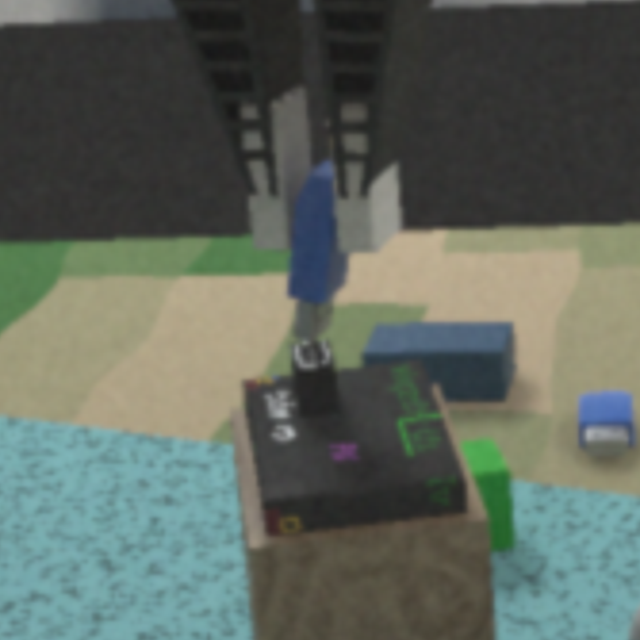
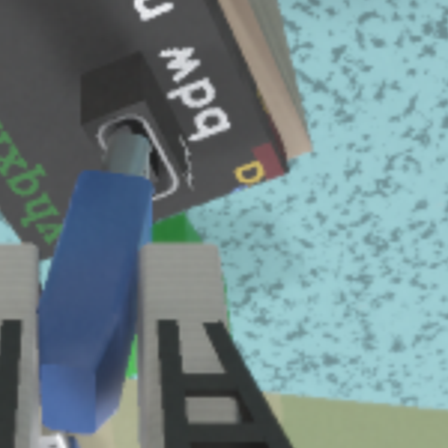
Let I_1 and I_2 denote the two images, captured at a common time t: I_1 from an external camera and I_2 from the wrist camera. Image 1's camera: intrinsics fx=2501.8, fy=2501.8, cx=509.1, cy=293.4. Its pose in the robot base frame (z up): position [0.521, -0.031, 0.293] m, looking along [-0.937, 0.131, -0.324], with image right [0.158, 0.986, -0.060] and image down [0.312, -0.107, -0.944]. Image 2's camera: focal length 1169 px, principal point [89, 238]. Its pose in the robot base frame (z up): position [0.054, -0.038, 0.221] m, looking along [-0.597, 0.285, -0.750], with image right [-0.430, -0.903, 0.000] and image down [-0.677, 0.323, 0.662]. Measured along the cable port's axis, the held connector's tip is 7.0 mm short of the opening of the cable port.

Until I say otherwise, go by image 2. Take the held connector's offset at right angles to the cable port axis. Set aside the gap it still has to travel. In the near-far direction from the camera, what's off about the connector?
It's too near the camera.
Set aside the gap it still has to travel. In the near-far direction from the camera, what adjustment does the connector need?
Move it farther from the camera.
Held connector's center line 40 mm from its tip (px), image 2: [68, 399]
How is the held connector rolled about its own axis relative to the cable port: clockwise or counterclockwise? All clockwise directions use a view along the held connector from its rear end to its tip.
Clockwise
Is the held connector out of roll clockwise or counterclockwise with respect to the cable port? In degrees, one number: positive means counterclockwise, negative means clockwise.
-25
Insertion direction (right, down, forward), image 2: [0.00, -0.66, 0.75]
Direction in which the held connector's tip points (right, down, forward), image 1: [-0.13, 0.93, 0.35]
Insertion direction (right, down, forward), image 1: [0.06, 0.94, 0.32]
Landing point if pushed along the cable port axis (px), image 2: [127, 142]
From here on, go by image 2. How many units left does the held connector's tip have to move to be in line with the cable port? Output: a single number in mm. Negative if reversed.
-1
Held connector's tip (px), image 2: [128, 173]
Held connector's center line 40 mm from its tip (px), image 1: [329, 170]
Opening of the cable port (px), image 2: [138, 159]
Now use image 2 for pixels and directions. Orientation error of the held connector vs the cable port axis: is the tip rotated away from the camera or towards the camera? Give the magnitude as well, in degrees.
Towards, 1°
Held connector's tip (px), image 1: [312, 331]
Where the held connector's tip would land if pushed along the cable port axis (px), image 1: [314, 358]
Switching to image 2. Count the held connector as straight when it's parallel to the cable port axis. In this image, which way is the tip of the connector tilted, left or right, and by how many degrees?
Right, 11 degrees
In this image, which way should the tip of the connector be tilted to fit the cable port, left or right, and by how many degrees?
Left, 11 degrees
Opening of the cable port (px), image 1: [312, 354]
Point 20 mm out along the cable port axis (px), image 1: [305, 274]
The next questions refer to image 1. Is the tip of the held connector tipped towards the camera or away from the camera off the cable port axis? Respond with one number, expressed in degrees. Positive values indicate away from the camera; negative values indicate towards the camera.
3
